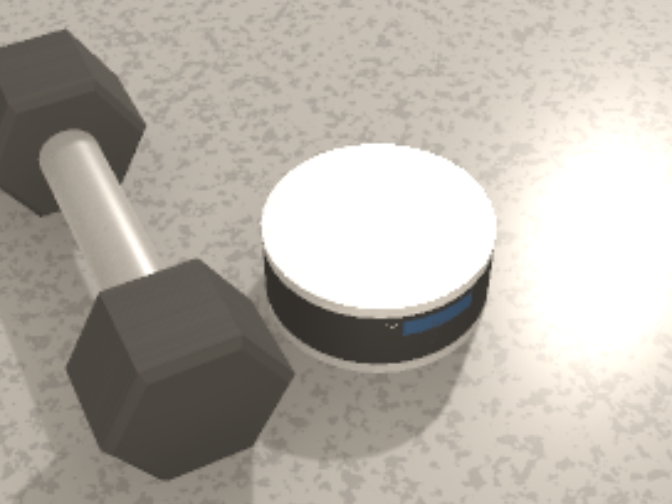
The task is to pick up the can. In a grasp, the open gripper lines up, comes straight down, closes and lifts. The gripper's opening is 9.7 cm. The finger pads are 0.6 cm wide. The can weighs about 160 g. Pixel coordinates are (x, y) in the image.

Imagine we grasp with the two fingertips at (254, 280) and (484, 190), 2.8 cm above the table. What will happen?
It's held firmly, and lifts cleanly.
